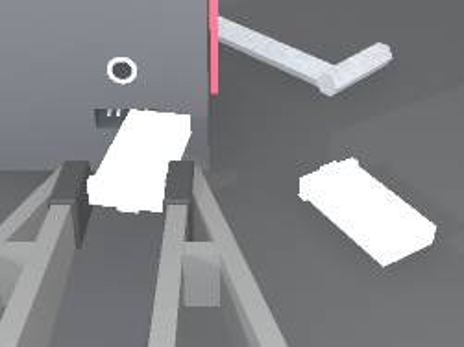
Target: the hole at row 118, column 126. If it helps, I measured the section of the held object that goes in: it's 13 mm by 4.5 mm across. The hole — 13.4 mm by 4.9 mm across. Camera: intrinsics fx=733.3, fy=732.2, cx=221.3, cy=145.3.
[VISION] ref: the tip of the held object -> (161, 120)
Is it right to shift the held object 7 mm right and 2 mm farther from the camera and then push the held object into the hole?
No. That move goes the wrong way. Tilt the held object's rear end 10 degrees right, pivoting on its tip. Move the held object 7 mm left and 2 mm farther from the camera. Then push it straight in.
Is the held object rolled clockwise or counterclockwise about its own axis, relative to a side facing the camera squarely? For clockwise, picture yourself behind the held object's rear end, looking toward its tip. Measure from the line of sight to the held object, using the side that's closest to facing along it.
counterclockwise
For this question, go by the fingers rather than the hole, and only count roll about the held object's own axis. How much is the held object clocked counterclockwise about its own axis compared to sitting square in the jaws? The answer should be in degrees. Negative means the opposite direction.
0
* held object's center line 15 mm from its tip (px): (142, 160)
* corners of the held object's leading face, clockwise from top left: (131, 108), (190, 114), (191, 132), (132, 126)
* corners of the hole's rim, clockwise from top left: (94, 109), (156, 109), (158, 128), (96, 128)
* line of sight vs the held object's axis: 35 degrees
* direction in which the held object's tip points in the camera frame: [0.17, -0.55, 0.82]
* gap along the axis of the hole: 1 mm
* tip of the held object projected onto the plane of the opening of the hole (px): (161, 117)
